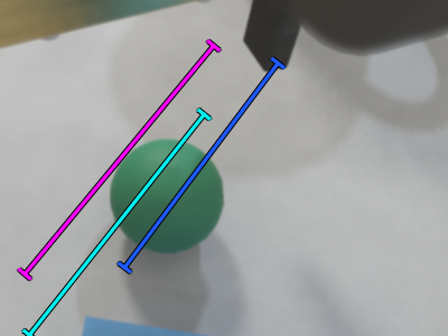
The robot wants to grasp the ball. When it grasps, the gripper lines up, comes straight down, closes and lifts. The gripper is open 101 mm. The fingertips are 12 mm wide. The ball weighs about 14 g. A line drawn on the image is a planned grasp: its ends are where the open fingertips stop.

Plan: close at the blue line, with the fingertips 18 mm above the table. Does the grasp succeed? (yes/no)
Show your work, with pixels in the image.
Open fingertips: [124, 267] and [278, 63]
Way in: clear.
The fingers overlap it by 18 mm from their tips.
Width at the pads: 35 mm
Once gripped, the pads press on it head-on.
Weight: about 14 g
Center of mass: [166, 195], 3 mm horizontally from the middle of where it's gripped
The pads can hold that.
Answer: yes
